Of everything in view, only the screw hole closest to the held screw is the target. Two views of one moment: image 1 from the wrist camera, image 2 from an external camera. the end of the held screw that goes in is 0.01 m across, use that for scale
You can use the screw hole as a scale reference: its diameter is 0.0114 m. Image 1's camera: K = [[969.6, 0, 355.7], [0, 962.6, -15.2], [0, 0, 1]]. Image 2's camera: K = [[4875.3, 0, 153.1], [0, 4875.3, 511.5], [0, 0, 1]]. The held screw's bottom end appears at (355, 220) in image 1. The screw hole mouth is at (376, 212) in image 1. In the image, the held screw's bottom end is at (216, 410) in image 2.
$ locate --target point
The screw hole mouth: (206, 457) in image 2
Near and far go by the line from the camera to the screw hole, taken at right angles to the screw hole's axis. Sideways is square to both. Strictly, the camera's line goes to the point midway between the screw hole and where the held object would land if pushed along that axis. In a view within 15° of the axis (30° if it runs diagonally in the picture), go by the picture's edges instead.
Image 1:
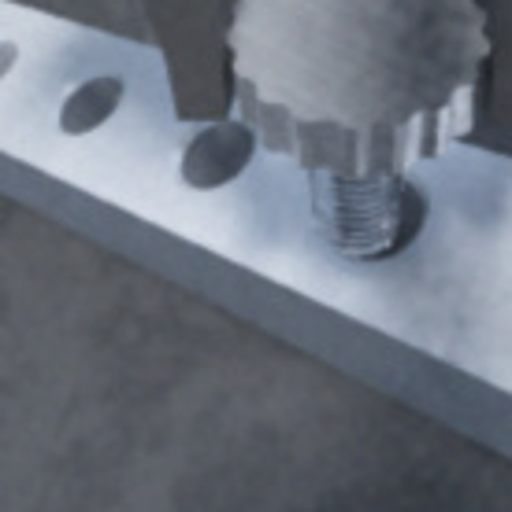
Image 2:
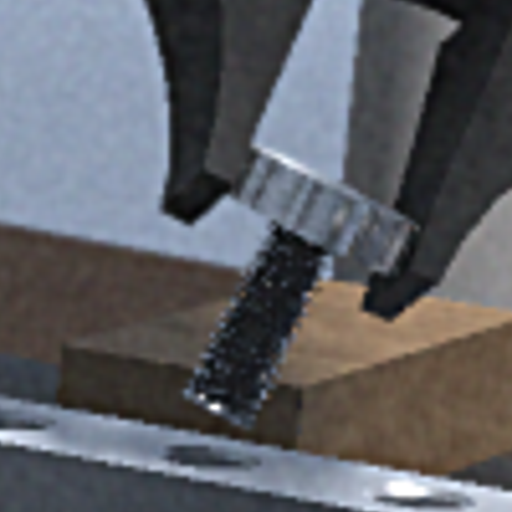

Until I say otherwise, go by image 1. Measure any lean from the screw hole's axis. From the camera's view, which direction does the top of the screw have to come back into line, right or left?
Left
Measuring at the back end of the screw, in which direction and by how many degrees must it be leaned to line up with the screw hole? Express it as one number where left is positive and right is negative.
+20°
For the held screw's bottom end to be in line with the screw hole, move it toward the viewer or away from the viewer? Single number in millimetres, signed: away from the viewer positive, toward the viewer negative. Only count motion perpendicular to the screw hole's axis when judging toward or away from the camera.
4
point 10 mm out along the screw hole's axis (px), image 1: (346, 168)
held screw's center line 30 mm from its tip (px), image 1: (358, 33)
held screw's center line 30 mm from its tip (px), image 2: (327, 188)
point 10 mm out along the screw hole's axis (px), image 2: (214, 377)
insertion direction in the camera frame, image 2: [-0.09, 0.97, 0.21]
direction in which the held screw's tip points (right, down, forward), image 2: [-0.44, 0.89, 0.12]
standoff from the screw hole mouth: 7 mm
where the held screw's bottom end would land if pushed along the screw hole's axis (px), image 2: (211, 466)
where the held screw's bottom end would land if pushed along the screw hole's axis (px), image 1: (377, 250)
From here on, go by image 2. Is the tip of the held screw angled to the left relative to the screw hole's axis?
yes
